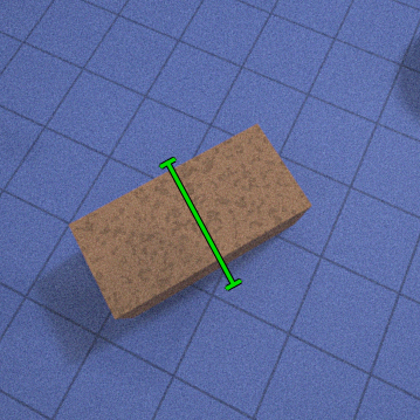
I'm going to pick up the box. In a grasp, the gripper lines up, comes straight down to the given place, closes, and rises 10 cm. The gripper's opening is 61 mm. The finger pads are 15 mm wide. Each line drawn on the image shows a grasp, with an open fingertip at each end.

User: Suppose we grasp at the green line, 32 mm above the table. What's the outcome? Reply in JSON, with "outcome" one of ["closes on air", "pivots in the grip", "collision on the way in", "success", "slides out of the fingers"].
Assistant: {"outcome": "success"}
